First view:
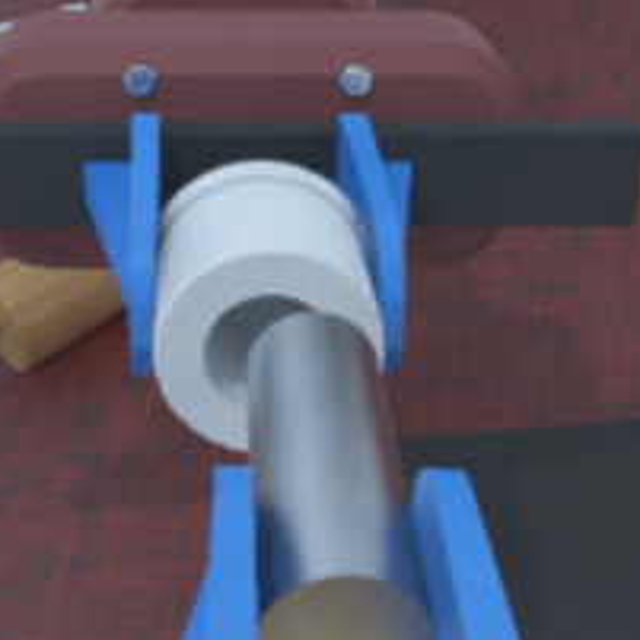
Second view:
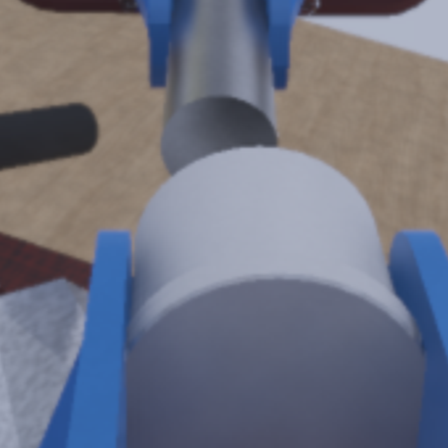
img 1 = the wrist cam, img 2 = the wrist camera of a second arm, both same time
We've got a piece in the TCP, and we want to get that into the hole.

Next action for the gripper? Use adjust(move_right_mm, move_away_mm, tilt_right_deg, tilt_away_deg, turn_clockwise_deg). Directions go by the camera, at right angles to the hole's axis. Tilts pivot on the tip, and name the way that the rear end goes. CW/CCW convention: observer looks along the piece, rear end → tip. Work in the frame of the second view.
adjust(3.1, 5.9, -2, 1, 0)
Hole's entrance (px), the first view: (270, 355)
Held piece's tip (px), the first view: (312, 371)
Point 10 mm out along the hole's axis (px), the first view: (275, 396)
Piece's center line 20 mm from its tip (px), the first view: (323, 466)
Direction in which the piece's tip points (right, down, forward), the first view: [0.01, -0.35, 0.94]
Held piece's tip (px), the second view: (219, 147)
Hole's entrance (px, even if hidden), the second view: (255, 251)
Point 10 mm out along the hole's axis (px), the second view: (250, 204)
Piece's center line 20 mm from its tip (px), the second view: (219, 74)
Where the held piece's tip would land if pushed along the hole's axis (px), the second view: (224, 210)
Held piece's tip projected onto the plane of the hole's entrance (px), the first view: (302, 314)
